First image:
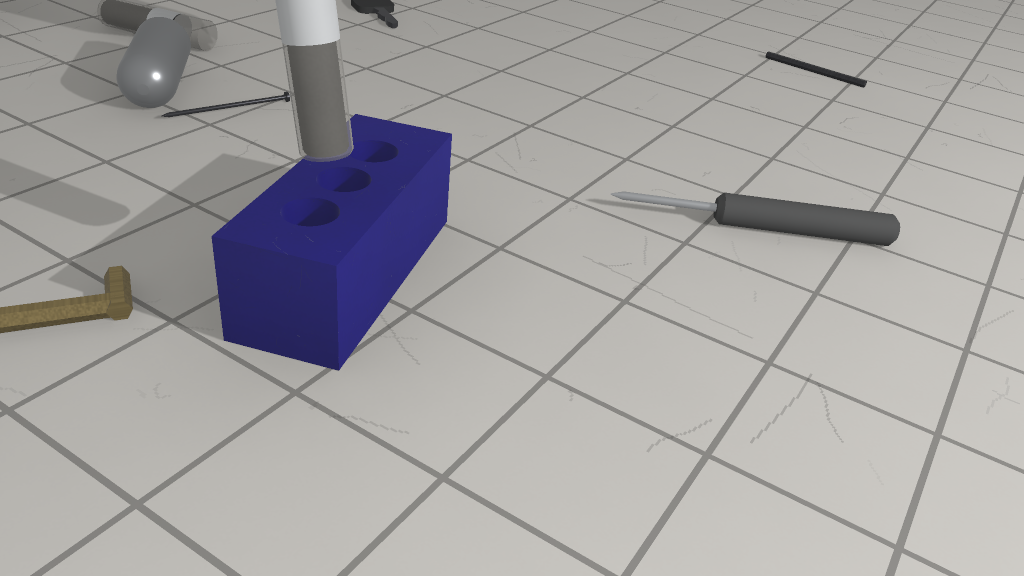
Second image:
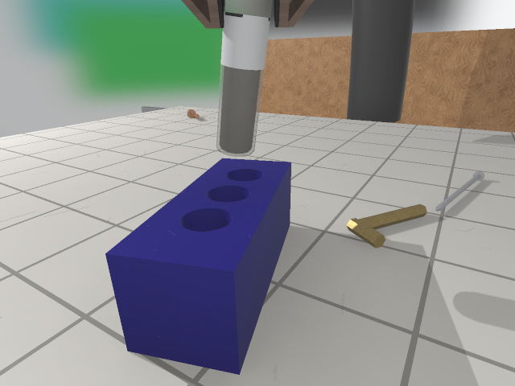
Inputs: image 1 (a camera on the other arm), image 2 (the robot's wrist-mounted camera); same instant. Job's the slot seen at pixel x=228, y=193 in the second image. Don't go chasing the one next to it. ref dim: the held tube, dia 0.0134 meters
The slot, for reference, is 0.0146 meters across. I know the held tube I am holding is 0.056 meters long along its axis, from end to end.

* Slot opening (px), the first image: [343, 179]
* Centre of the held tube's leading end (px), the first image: [327, 153]
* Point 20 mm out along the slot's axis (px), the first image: [342, 108]
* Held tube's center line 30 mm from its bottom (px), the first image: [309, 30]
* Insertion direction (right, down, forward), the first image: [-0.09, 0.82, 0.56]
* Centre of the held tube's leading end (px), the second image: [235, 150]
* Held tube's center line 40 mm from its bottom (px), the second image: [246, 22]
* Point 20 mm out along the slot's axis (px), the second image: [225, 134]
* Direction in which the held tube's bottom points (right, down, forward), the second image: [-0.12, 0.87, 0.48]
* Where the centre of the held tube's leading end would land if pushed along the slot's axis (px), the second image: [236, 182]
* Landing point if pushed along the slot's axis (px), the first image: [328, 196]
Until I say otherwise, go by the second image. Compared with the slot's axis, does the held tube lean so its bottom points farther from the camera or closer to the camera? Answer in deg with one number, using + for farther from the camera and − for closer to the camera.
7
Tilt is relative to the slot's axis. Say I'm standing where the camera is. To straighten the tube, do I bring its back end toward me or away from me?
Away
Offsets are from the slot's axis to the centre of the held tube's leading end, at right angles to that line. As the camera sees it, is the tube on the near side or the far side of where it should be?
the far side
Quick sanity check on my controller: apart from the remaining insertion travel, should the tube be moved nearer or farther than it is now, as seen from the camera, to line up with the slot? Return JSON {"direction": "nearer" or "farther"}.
{"direction": "nearer"}
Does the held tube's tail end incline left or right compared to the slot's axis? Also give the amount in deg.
Right, 7°
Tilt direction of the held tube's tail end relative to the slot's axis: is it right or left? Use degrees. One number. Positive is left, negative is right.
-7
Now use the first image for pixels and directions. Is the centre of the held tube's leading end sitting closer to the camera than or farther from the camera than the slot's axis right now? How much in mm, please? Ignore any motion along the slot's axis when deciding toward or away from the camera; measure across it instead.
Closer, 9.8 mm
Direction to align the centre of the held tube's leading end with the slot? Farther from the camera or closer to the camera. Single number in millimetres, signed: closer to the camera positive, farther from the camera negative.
-9.8
